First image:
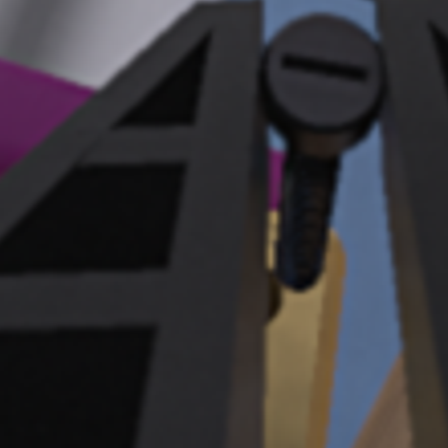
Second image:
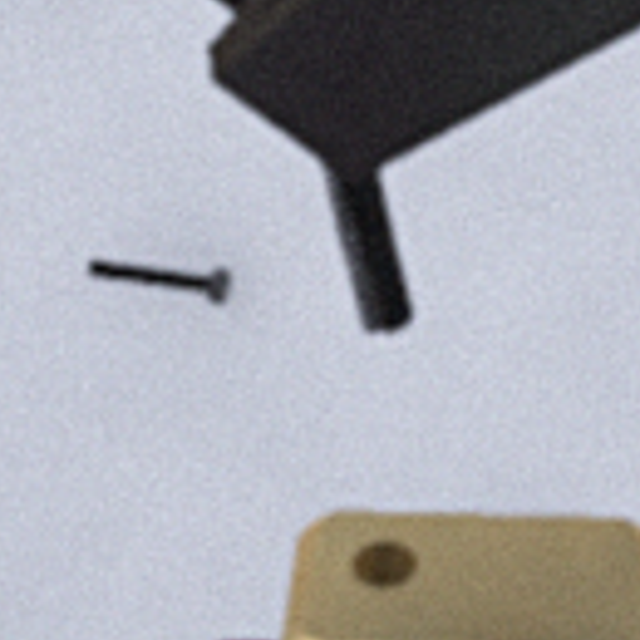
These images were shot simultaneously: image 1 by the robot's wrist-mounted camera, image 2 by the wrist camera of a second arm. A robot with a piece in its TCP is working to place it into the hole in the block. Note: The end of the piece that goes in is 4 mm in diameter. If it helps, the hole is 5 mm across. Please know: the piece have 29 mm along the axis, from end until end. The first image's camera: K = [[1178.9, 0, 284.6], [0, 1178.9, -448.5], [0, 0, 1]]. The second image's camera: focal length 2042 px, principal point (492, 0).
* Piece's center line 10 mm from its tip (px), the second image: (358, 201)

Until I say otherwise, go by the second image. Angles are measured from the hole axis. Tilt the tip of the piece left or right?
Left

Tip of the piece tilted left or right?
Right

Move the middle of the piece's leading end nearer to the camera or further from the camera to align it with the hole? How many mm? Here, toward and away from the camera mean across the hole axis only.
Nearer, 3.5 mm

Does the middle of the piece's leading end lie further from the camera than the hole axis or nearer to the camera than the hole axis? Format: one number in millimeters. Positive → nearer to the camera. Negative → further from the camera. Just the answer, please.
-3.5
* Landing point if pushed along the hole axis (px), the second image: (392, 531)
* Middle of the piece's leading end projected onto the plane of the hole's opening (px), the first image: (294, 306)
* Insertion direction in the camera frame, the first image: [-0.01, 0.65, 0.76]
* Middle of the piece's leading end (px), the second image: (388, 321)
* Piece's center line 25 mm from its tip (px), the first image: (319, 103)
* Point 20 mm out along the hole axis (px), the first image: (252, 249)
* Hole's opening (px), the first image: (255, 295)

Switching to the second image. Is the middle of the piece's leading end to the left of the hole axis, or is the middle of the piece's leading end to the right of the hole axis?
Right
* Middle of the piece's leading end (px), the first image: (297, 265)
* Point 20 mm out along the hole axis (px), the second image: (380, 339)
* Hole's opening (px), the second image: (384, 564)

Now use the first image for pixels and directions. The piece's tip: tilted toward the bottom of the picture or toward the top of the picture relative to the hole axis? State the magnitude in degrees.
Down, 11°

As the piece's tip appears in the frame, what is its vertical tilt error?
Tip tilted down
